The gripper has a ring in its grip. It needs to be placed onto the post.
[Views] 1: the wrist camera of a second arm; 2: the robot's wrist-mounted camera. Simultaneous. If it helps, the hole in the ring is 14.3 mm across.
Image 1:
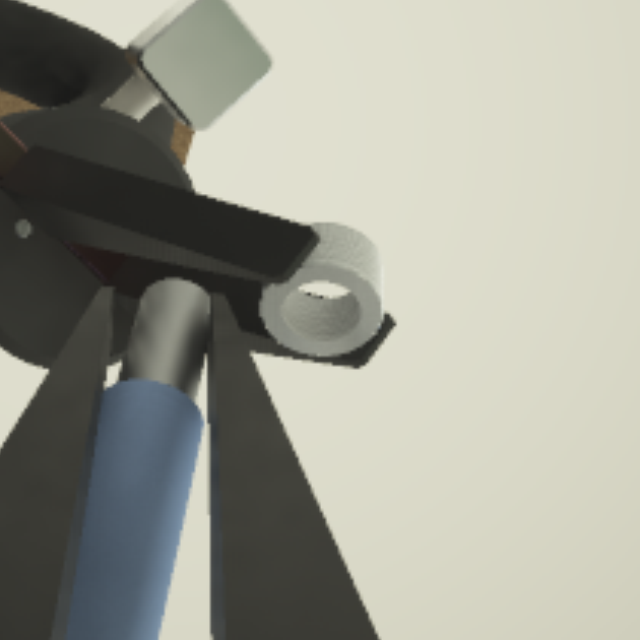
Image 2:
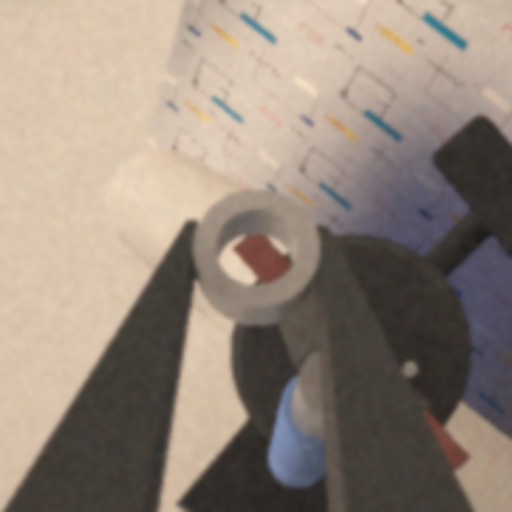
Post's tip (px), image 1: (177,307)
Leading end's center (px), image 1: (321,312)
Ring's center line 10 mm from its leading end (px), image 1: (324,277)
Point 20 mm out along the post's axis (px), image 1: (194,242)
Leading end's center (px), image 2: (255,269)
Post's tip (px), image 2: (336,381)
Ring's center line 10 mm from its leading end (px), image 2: (256,251)
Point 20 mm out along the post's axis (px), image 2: (348,356)
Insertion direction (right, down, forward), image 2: [-0.03, 0.53, 0.85]
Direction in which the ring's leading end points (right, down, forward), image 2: [-0.03, 0.53, 0.85]
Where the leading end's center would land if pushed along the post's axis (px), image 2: (255,269)
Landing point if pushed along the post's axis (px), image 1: (321,313)
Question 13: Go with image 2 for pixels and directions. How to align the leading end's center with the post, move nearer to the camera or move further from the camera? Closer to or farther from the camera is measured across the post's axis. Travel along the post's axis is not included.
Nearer
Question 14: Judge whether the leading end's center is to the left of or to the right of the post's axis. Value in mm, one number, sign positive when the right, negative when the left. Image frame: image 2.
-18.9
